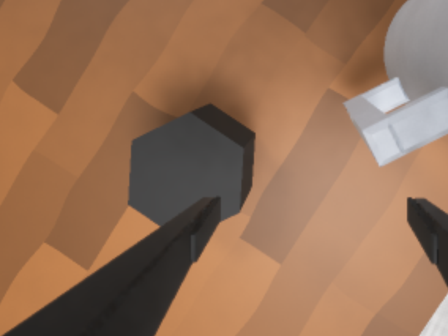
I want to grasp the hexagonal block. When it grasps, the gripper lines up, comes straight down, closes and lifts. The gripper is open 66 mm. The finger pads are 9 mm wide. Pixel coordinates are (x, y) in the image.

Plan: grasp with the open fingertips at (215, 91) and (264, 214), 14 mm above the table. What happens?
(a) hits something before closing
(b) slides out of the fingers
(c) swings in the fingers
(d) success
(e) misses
b
